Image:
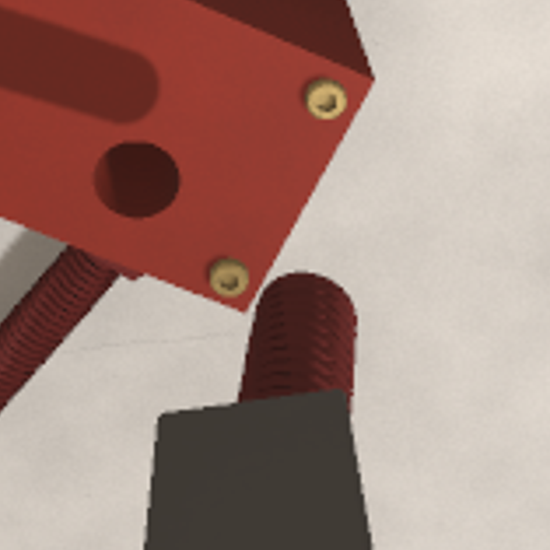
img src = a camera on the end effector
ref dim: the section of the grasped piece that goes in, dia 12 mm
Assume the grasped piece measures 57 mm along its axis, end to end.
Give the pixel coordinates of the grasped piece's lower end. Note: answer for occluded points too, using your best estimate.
[306, 312]
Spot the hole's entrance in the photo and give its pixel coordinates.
[136, 180]
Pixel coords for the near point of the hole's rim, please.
[135, 141]
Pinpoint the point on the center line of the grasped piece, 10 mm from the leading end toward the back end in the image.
[298, 371]
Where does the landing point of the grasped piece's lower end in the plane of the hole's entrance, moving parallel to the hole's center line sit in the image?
[285, 155]
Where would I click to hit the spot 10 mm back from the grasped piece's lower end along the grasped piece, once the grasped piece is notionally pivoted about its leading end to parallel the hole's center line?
[314, 371]
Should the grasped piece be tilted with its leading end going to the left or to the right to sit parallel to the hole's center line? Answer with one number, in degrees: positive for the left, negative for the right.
10
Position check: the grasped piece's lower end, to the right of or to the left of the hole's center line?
right
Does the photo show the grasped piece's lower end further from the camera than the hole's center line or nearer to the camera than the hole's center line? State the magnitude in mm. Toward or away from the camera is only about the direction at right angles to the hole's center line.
nearer, 4.4 mm
